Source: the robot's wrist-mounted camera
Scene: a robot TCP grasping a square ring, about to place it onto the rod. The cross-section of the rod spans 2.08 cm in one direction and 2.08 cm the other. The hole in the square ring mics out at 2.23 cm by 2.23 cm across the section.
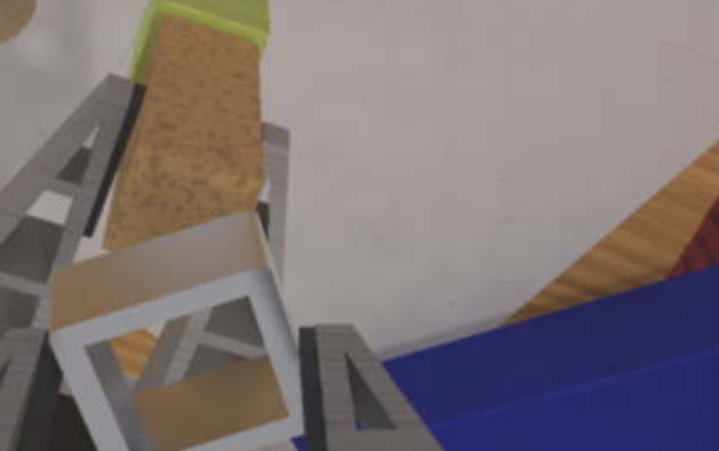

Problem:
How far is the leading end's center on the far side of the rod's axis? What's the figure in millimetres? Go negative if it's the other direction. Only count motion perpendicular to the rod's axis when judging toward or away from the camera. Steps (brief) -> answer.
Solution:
Leading end at (182, 317), rod at (180, 223)
Gap along the axis ≈ 16.7 mm
Pushed straight on, it lands at (188, 245)
Its miss has a component of 21.4 px away from the camera
Scale that way ≈ 5.28 px/mm
Offset = 21.4 / 5.28 = 4.1 mm
Answer: 4.1
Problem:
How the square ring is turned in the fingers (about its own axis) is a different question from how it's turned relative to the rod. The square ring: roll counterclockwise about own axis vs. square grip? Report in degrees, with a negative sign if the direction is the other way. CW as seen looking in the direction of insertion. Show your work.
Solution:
Across its leading end, its midline runs from (84, 348) to (281, 286)
Square in the fingers, that would run from (78, 329) to (284, 306)
So it's rolled about 14° counterclockwise
Answer: 14
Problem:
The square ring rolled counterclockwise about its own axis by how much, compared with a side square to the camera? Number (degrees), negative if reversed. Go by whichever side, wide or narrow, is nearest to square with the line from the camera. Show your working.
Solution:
Across its leading end, its midline runs from (84, 348) to (281, 286)
Square to the camera, that would run from (79, 332) to (284, 302)
So it's rolled about 11° counterclockwise
Answer: 11
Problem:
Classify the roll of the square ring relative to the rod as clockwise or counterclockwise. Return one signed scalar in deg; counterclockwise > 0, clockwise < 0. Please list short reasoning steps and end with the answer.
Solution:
Across its leading end, its midline runs from (84, 348) to (281, 286)
Matched to the rod, that would run from (82, 298) to (278, 335)
So it's rolled about 35° counterclockwise
Answer: 35
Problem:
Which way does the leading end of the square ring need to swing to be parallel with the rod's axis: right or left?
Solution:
right
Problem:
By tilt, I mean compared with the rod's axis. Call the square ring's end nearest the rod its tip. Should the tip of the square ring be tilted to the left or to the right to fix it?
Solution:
The tip should be tilted to the right.
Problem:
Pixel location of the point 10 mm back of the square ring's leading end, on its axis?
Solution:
(188, 370)
